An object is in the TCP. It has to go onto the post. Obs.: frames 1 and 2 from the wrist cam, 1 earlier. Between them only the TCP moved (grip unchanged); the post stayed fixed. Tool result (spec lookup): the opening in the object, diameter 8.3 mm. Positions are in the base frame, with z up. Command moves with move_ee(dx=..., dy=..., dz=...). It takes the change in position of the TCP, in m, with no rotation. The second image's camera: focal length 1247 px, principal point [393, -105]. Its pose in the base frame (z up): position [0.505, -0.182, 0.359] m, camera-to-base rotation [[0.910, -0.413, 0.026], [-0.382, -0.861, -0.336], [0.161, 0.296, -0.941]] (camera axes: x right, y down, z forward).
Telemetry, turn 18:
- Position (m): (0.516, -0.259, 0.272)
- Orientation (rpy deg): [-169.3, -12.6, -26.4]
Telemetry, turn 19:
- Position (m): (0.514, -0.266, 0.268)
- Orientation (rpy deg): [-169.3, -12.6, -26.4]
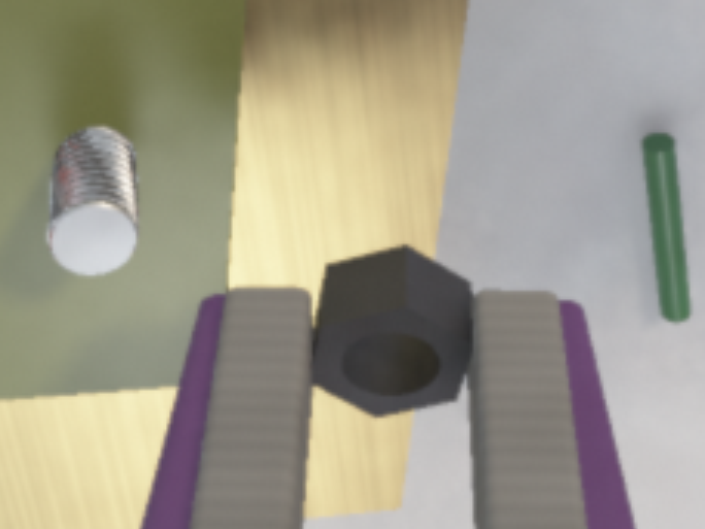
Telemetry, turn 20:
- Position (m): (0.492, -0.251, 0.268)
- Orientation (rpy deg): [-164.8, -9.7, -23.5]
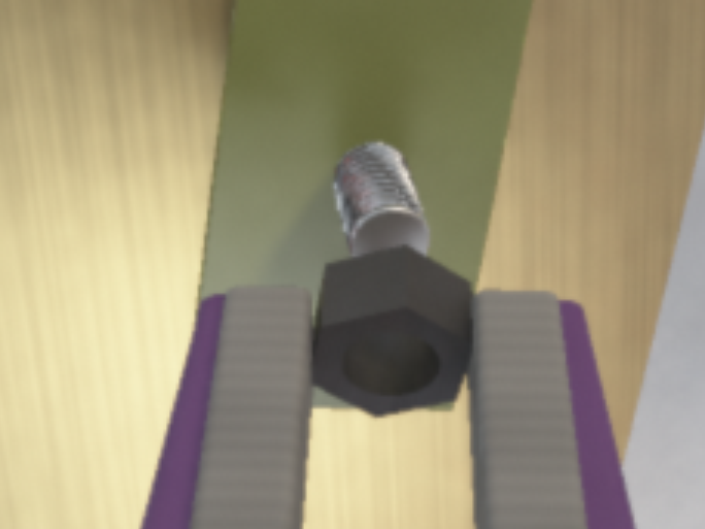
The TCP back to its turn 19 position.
move_ee(dx=0.022, dy=-0.015, dz=0.000)

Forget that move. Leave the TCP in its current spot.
move_ee(dx=0.000, dy=0.000, dz=0.000)

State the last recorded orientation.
[-164.8, -9.7, -23.5]

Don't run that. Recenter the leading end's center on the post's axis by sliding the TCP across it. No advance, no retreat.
move_ee(dx=0.001, dy=0.000, dz=0.000)
